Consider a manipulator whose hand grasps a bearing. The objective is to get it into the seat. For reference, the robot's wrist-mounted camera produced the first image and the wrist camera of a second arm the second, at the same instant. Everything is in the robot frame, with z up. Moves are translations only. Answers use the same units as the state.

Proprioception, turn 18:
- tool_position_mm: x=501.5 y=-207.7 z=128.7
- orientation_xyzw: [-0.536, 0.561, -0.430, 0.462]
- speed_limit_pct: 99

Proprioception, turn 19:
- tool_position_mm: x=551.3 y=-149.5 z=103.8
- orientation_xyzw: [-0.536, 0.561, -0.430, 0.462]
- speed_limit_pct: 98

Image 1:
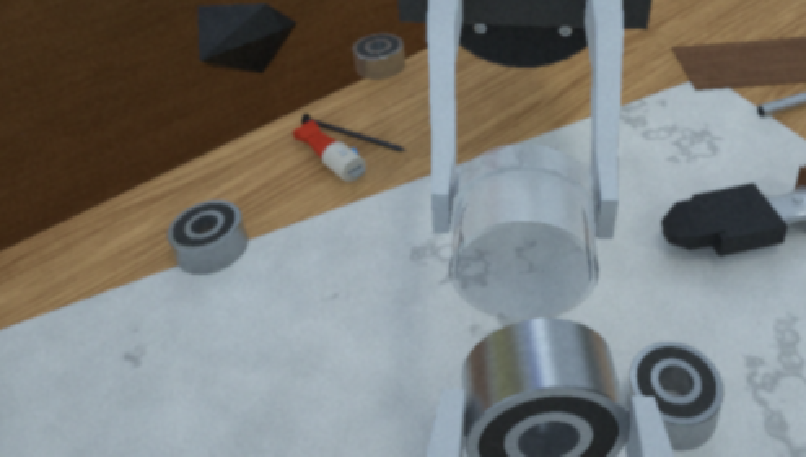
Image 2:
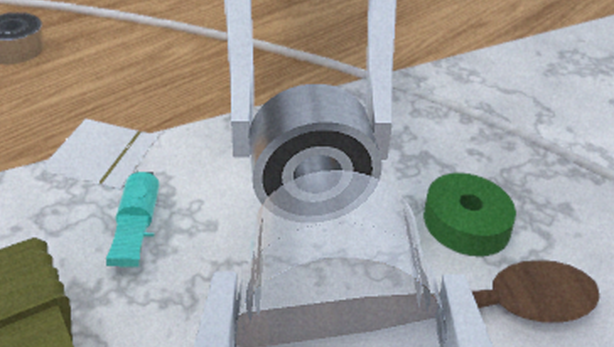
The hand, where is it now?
x=551.3 y=-149.5 z=103.8
